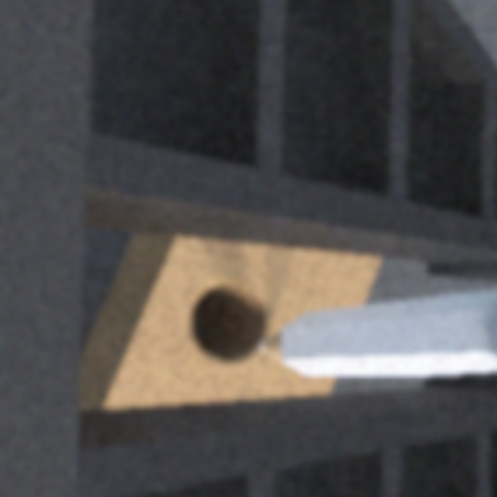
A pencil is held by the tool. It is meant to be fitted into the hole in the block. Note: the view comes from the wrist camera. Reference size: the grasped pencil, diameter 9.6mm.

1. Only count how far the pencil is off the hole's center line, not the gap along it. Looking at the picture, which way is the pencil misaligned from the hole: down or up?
Down
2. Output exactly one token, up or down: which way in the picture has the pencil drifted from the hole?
down
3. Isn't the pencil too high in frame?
No
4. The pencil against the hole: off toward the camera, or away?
away
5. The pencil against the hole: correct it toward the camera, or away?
toward the camera
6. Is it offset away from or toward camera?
Away
